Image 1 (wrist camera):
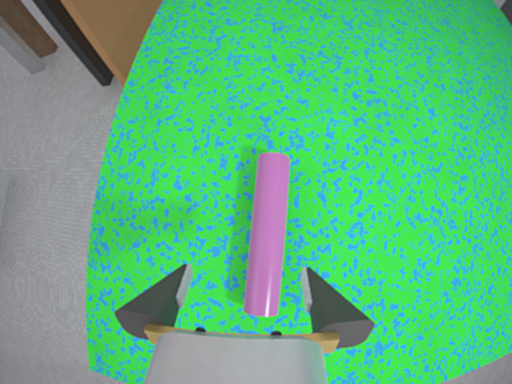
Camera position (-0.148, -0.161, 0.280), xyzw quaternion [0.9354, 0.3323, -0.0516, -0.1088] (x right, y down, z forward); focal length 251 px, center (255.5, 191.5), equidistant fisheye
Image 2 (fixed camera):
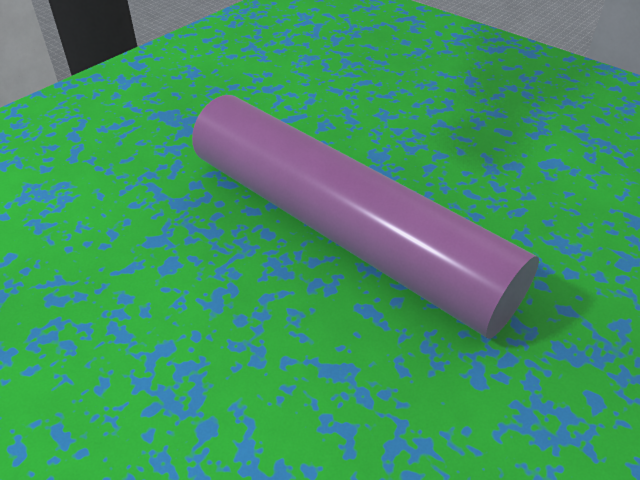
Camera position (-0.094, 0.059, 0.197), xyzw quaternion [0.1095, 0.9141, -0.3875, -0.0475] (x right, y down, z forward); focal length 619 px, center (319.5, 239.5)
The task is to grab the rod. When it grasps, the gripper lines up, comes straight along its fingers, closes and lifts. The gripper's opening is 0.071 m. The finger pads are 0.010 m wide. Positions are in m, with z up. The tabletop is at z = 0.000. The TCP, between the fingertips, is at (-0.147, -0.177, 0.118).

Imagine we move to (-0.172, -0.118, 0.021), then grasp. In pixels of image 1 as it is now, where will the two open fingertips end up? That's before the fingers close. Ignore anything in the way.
(236, 205) and (303, 206)

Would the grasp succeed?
Yes

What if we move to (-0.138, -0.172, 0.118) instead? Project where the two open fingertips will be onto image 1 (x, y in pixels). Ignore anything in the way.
(207, 273) and (316, 275)

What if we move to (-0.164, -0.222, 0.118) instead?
(137, 297) and (237, 308)

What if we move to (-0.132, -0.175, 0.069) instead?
(223, 275) and (307, 276)

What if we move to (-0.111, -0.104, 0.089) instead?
(299, 223) and (382, 222)
